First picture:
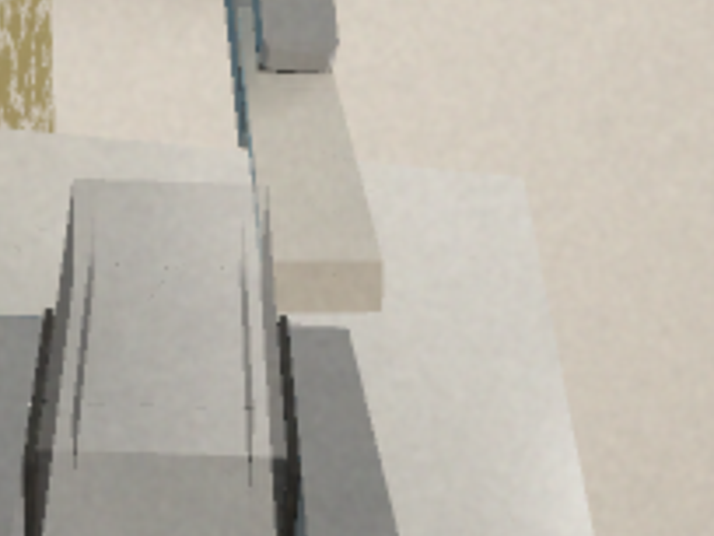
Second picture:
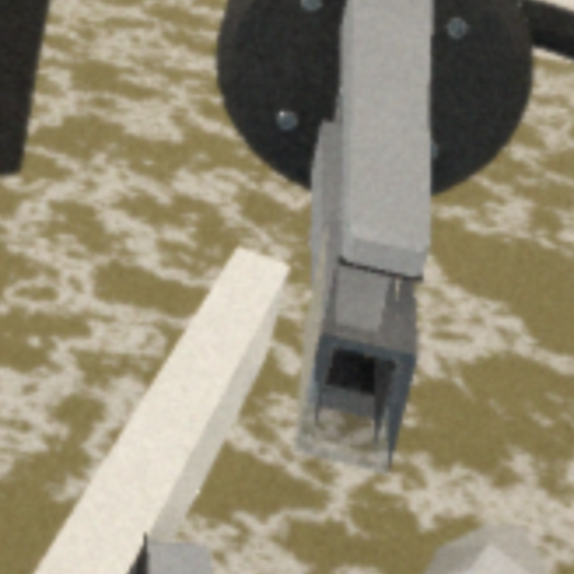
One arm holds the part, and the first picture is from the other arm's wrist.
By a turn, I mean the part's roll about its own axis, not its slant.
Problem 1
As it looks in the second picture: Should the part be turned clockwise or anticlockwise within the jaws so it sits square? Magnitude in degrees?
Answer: 9° anticlockwise

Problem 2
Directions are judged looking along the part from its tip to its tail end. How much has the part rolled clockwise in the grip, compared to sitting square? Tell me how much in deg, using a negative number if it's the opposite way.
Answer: -9

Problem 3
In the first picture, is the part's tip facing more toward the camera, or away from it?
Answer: toward
